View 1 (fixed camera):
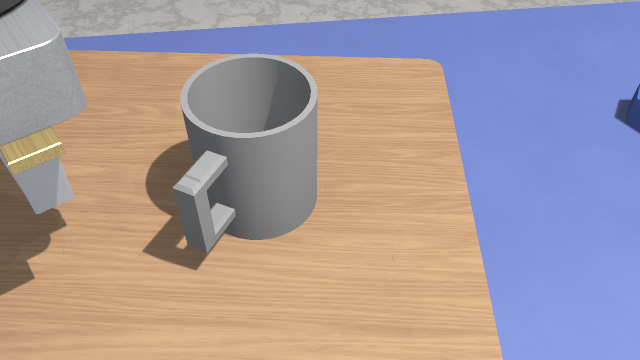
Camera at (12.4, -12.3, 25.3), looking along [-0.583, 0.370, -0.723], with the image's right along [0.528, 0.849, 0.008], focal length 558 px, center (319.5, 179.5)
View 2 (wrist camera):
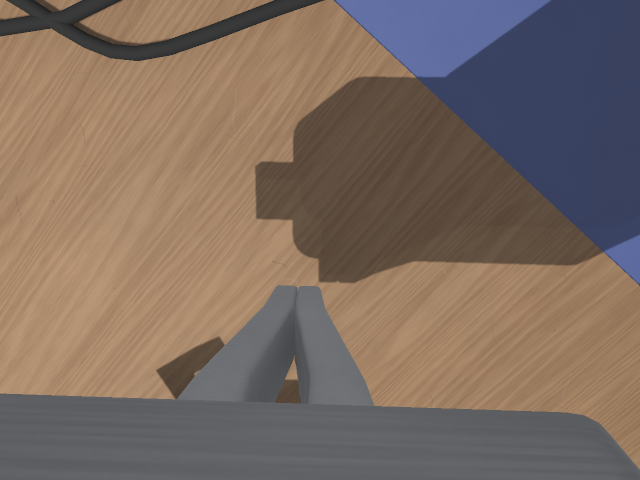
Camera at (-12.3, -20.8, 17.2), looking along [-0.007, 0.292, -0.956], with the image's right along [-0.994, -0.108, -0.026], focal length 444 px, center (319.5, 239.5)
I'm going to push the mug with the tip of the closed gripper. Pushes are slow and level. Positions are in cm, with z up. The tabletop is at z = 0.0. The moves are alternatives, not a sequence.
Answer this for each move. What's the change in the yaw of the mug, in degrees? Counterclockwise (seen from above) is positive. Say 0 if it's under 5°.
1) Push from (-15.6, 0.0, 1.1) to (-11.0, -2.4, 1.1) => 0
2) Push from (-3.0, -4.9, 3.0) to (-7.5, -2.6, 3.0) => 35
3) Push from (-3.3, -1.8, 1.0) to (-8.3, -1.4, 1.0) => 36
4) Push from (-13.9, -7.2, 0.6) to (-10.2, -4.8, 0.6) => 0
